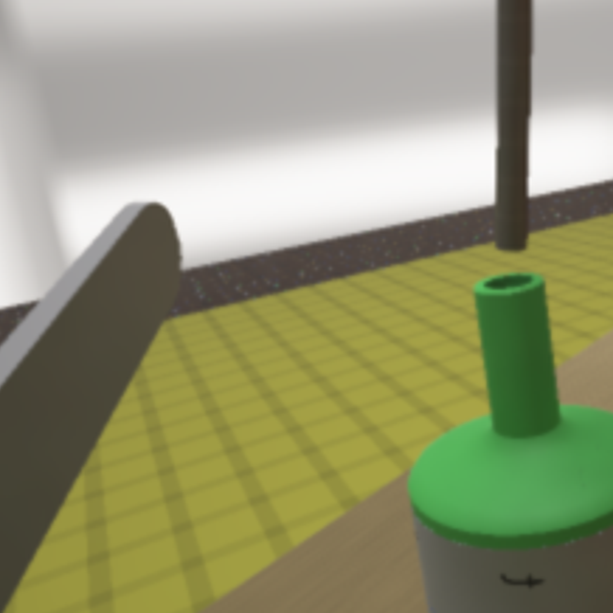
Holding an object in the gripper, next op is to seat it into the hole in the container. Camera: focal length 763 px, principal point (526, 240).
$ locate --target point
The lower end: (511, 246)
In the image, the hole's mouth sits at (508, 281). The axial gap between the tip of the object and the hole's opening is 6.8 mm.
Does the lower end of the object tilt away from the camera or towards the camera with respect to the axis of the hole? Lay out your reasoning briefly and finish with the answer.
If it were straight, the object would be seen about 78° from end-on
It's seen about 68° from end-on
Its rear end leans 78 - 68 = 10° towards the camera, so its lower end points away from the camera
So: away

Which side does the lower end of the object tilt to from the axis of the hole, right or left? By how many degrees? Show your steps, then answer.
Lower end at (511, 246)
30 mm back along its center line: (513, 100)
If it were straight, that would be at (492, 98)
The difference has a component of 20.0 px right
At about 5.15 px/mm, that's 20.0 / 5.15 = 3.9 mm
Its rear end leans asin(3.9 / 30) = 7° that way, so its lower end points left
So: left, 7 degrees
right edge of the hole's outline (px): (533, 278)
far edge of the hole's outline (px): (507, 275)
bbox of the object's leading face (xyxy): [495, 240, 527, 252]
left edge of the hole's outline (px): (483, 285)
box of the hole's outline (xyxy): [483, 274, 533, 289]
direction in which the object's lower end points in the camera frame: [-0.02, 0.93, 0.37]
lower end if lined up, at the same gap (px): (504, 249)
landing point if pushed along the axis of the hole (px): (515, 277)
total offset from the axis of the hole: 3.1 mm
